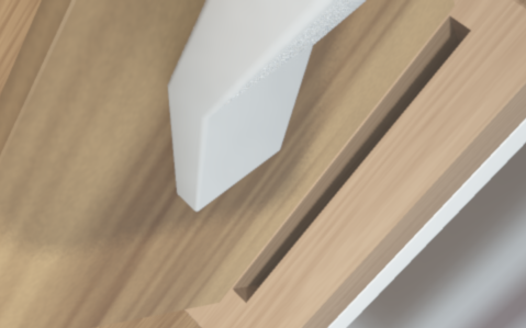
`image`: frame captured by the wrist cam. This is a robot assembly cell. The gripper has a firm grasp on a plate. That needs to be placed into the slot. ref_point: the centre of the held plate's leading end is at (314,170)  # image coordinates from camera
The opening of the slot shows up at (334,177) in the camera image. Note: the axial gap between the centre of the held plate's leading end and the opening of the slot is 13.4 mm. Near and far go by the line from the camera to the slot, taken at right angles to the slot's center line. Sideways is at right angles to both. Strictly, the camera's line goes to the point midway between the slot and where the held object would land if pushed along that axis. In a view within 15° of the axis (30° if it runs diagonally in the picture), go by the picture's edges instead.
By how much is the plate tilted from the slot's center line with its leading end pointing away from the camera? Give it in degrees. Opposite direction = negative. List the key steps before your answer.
If it were straight, the plate would be seen about 20° from end-on
It's seen about 20° from end-on
Its tail end leans 20 - 20 = 0°
=> 0
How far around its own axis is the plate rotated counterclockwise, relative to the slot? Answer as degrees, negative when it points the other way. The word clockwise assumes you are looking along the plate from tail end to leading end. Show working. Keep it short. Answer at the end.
Across its leading end, its midline runs from (214,297) to (447,0)
Matched to the slot, that would run from (214,297) to (447,0)
So it's rolled about 0°
=> 0
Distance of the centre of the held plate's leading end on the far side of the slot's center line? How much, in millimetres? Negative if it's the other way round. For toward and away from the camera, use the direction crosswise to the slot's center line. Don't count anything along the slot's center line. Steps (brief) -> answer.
Leading end at (314,170), slot at (334,177)
Gap along the axis ≈ 13.4 mm
Pushed straight in, it lands at (334,177)
Its miss has a component of 0.4 px farther from the camera
Scale that way ≈ 4.36 px/mm
Offset = 0.4 / 4.36 = 0.1 mm
=> 0.1
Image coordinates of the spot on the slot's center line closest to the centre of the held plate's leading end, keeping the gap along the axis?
(314,171)
